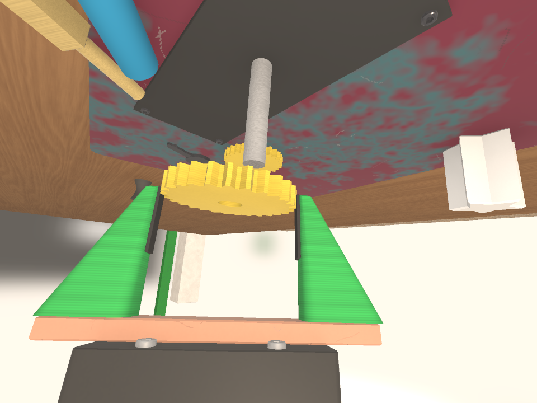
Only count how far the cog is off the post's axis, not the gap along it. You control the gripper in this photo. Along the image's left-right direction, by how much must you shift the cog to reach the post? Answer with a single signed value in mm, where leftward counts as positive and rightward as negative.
-7.7 mm
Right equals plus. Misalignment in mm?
-7.7 mm
